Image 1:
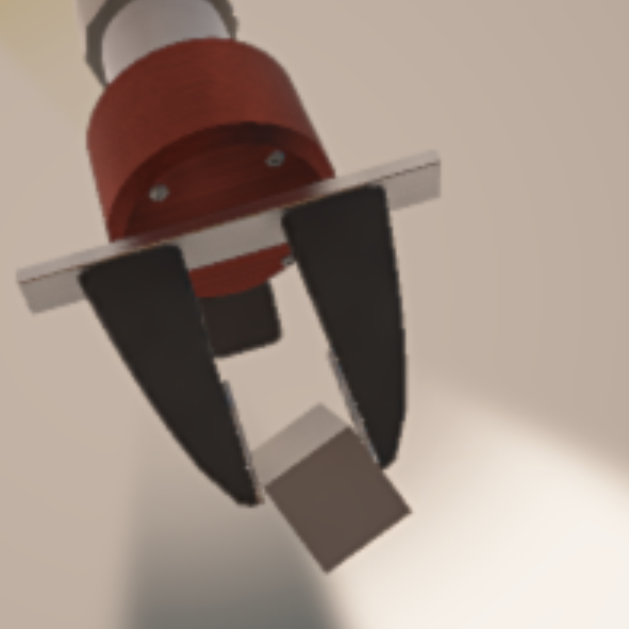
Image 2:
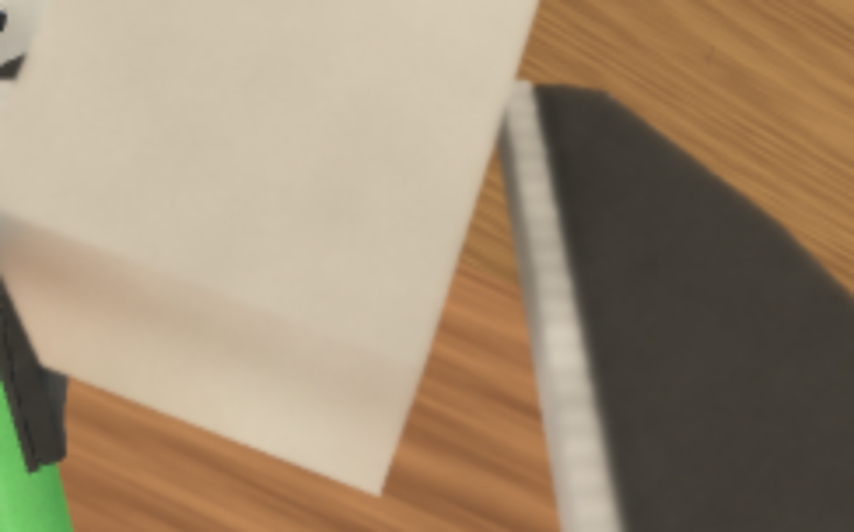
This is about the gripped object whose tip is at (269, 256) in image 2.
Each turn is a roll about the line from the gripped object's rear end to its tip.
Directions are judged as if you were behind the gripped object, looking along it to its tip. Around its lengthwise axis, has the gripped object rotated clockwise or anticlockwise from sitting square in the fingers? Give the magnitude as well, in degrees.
20° clockwise
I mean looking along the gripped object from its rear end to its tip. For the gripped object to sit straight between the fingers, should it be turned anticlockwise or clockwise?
anticlockwise
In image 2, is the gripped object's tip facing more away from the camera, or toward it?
away
